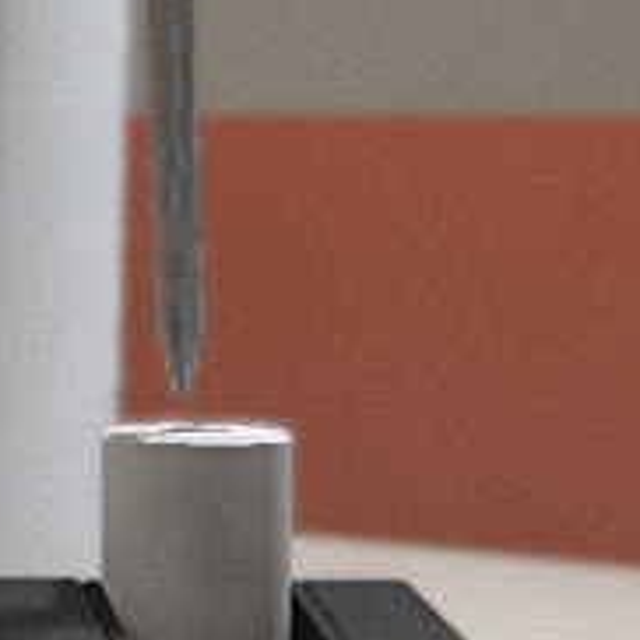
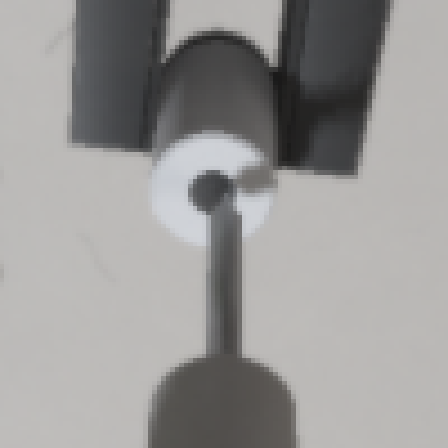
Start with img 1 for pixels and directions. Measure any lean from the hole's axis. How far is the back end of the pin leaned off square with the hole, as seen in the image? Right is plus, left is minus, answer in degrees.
-2°

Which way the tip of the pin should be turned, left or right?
It should be turned to the left.

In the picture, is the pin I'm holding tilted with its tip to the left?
No

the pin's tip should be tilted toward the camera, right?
no

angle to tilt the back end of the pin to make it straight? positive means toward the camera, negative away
+5°

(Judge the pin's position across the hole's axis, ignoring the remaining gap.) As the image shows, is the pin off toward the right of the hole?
No

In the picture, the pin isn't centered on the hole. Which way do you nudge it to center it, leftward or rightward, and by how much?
Rightward, 0.8 mm

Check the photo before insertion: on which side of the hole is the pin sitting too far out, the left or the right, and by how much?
The left, 0.8 mm

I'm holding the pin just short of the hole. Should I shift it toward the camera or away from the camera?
I should shift it away from the camera.
